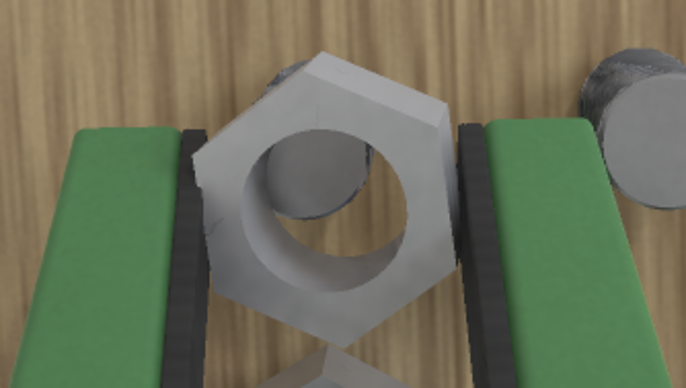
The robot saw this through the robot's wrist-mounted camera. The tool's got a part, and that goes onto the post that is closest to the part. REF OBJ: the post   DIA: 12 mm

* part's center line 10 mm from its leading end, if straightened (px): (335, 206)
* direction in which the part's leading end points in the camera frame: [0.16, -0.18, 0.97]
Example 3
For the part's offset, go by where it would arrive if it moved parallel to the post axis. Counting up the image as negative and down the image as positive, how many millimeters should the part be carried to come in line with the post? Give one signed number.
-2 mm
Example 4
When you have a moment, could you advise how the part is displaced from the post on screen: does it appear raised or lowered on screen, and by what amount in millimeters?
Lowered, 2 mm
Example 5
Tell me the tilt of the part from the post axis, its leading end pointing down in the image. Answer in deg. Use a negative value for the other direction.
-2
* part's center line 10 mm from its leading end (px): (323, 211)
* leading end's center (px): (342, 181)
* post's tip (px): (302, 154)
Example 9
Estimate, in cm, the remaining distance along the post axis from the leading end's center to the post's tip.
Can't tell exactly from nearly end-on: probably 0 to 0.8 cm. A look from the side would help.
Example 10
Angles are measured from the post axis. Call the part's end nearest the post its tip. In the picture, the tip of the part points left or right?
right
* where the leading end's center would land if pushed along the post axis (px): (343, 176)
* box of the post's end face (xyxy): [234, 87, 369, 220]
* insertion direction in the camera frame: [0.08, -0.14, 0.99]
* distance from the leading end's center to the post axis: 0.4 cm
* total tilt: 5°
